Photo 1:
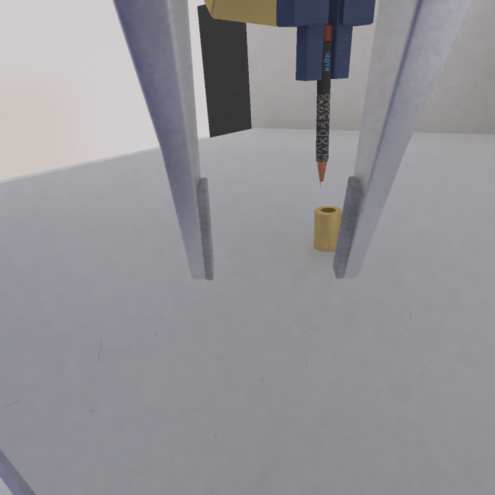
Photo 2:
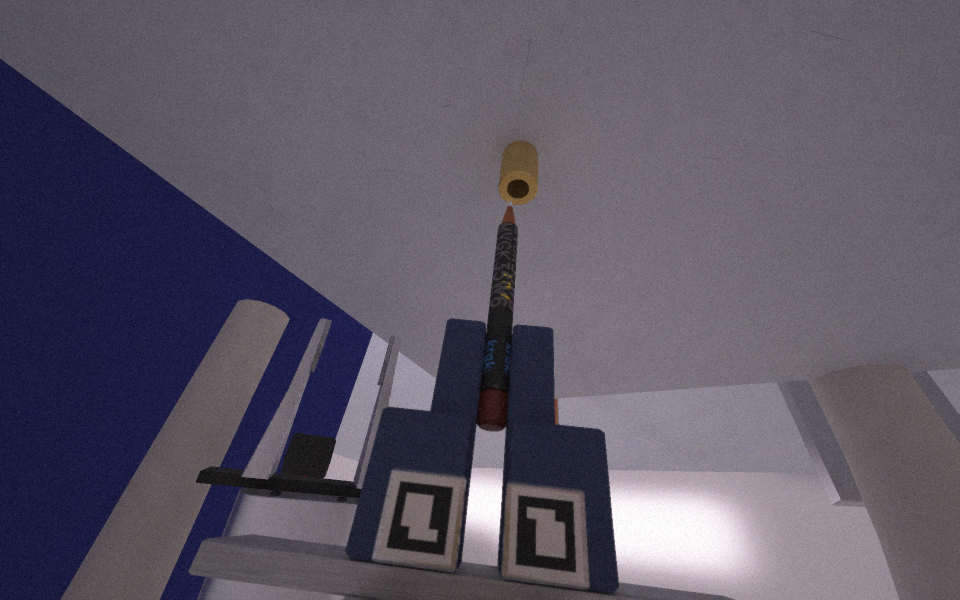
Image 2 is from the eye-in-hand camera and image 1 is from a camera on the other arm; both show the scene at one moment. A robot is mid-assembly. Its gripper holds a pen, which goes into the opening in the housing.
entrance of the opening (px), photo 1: (328, 210)
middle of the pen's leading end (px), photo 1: (321, 188)
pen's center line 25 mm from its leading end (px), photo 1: (322, 152)
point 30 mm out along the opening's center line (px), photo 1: (329, 168)
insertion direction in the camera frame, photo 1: [0.06, 0.91, 0.41]
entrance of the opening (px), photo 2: (517, 189)
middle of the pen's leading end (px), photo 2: (510, 201)
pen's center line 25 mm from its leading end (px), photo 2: (507, 239)
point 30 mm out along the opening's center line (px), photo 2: (515, 229)
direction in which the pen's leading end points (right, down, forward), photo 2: [0.10, -0.79, 0.60]
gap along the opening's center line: 15.8 mm
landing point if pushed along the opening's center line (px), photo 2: (512, 181)
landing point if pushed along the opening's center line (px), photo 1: (320, 209)
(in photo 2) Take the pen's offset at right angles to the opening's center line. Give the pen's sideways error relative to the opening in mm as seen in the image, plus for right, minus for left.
-3.1 mm
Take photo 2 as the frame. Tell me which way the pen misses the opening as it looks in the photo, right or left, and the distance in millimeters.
Left, 3.1 millimeters
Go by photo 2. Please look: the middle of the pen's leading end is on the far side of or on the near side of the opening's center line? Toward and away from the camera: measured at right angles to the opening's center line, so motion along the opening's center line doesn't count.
near side
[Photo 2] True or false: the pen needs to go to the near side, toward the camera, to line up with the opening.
False
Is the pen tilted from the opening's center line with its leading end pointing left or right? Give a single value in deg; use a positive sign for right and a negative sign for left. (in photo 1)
0
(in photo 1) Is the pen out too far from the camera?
Yes
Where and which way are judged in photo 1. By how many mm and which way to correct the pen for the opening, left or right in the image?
5.1 mm right
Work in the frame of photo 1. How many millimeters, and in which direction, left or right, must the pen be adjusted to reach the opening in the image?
5.1 mm, right
